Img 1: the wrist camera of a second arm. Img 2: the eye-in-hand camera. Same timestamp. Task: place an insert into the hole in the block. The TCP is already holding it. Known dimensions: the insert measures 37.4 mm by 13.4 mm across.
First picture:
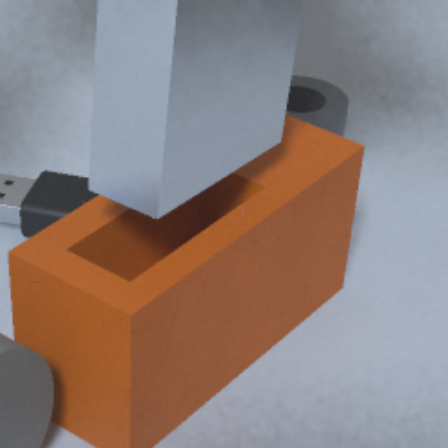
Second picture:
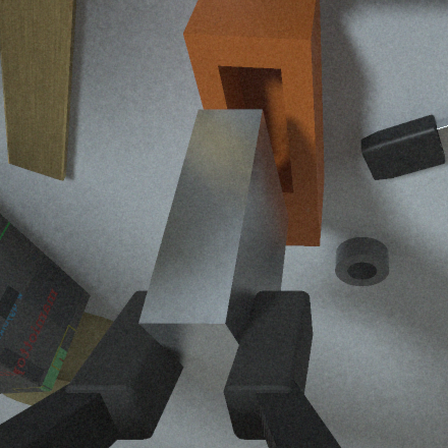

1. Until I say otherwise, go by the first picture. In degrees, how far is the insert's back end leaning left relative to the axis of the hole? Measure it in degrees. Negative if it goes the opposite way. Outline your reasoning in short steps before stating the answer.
Leading end at (189, 164)
20 mm back along its center line: (201, 47)
If it were straight, that would be at (194, 50)
The difference has a component of 7.2 px right
At about 6.43 px/mm, that's 7.2 / 6.43 = 1.1 mm
Its back end leans asin(1.1 / 20) = 3° that way, so its leading end points left
Final answer: -3
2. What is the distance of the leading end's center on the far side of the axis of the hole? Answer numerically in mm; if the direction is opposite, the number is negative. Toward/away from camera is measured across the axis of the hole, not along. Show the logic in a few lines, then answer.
The first picture: leading end at (189, 164), hole at (169, 217)
The second picture: leading end at (250, 171), hole at (260, 138)
Let g be the gap along the axis, d the offset away from the first picture's camera, and s the offset to the right in the first picture
s ≈ 2.9 mm
In the first picture it looks 8.7 mm out along the axis: 0.84 g + 0.54 d = 8.7
In the second picture it looks -0.9 mm across the axis (right is positive): 0.8 d - 0.6 s = -0.9
Solving: g = 9.7 mm, d = 1.0 mm
Final answer: 1.0
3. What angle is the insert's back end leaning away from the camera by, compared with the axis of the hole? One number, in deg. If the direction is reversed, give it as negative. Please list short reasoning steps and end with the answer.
Leading end at (189, 164)
20 mm back along its center line: (201, 47)
If it were straight, that would be at (194, 50)
The difference has a component of 3.9 px away from the camera
At about 2.89 px/mm, that's 3.9 / 2.89 = 1.3 mm
Its back end leans asin(1.3 / 20) = 4° that way, so its leading end points toward the camera
Final answer: 4
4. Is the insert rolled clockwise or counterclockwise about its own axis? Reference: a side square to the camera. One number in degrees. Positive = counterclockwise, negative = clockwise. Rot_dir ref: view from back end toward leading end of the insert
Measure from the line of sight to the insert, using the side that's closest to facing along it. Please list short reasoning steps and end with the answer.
Across its leading end, its midline runs from (156, 151) to (223, 178)
Square to the camera, that would run from (149, 160) to (229, 168)
So it's rolled about 31° clockwise
Final answer: -31
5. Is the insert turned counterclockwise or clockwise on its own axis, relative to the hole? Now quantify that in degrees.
counterclockwise, 3°
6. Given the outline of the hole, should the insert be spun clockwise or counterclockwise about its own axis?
clockwise
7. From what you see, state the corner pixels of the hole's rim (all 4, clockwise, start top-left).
(66, 249), (204, 160), (265, 186), (130, 281)
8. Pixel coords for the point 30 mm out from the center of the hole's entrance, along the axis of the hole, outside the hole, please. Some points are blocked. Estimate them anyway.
(175, 51)
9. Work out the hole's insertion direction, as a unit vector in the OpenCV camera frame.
[-0.03, 0.73, 0.68]
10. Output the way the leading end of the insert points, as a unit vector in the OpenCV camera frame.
[-0.09, 0.77, 0.63]
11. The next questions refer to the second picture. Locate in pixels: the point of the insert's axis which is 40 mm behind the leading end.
(223, 320)
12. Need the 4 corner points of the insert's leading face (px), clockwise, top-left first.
(198, 109), (262, 109), (288, 218), (241, 218)
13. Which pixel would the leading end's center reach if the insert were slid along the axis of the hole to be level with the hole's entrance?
(255, 146)
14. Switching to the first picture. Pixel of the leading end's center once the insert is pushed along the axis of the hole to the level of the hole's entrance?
(187, 214)
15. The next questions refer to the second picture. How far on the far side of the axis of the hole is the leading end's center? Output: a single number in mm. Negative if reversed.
3.0
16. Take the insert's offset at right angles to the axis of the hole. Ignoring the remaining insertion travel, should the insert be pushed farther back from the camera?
No.
